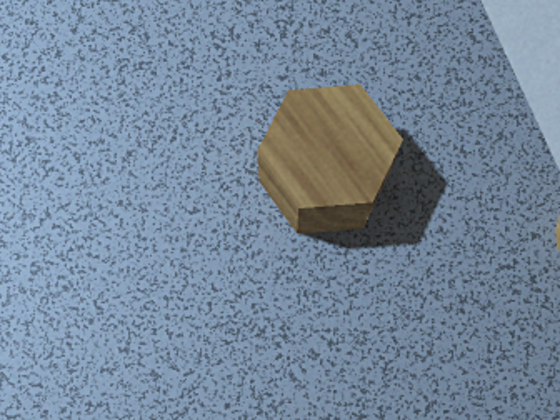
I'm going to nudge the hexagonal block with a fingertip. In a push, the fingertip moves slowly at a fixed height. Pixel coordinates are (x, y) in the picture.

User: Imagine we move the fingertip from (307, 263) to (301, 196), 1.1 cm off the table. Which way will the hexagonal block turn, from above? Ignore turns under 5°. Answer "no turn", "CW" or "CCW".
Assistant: CW

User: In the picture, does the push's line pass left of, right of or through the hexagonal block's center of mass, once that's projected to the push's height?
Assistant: Left of it

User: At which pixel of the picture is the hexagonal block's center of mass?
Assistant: (327, 161)

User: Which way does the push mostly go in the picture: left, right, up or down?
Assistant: up
